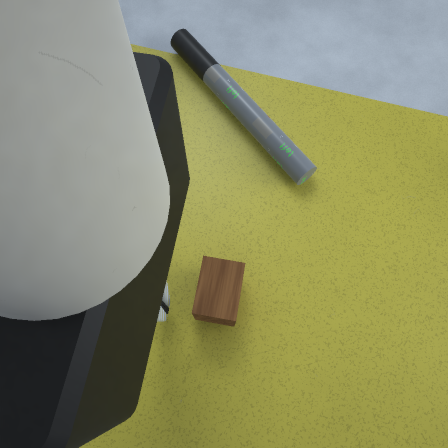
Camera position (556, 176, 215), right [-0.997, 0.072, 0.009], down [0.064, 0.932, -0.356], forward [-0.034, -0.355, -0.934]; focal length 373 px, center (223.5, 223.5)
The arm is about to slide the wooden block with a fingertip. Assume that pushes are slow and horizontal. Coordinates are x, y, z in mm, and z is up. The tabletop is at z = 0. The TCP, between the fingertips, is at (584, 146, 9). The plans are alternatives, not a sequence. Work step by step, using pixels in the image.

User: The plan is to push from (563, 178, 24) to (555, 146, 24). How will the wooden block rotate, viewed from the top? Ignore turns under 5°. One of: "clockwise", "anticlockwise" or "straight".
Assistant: Center of mass: (219, 292)
Path: (206, 369) to (217, 302)
The line of the push goes through the center of mass.
That leaves almost no lever to turn it.
Answer: straight

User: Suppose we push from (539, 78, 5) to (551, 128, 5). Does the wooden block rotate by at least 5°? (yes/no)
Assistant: Center of mass: (219, 292)
Path: (237, 194) to (222, 274)
The line of the push goes through the center of mass.
That leaves almost no lever to turn it.
Answer: no

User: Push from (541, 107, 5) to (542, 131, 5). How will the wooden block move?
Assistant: Center of mass: (219, 292)
Path: (238, 239) to (239, 278)
Looking along the push, its line passes 12 mm left of the center of mass.
Pushing on the left turns it clockwise.
Answer: It slides, and turns clockwise by about 20° (seen from above).

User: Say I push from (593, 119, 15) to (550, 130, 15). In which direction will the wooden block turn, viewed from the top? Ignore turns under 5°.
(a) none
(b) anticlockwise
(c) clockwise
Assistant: Center of mass: (219, 292)
Path: (146, 261) to (226, 275)
Looking along the push, its line passes 10 mm left of the center of mass.
Pushing on the left turns it clockwise.
Answer: c

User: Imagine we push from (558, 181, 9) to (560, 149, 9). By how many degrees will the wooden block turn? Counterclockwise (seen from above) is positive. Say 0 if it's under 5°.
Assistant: Center of mass: (219, 292)
Path: (217, 375) to (208, 312)
Looking along the push, its line passes 7 mm left of the center of mass.
Pushing on the left turns it clockwise.
Answer: -9
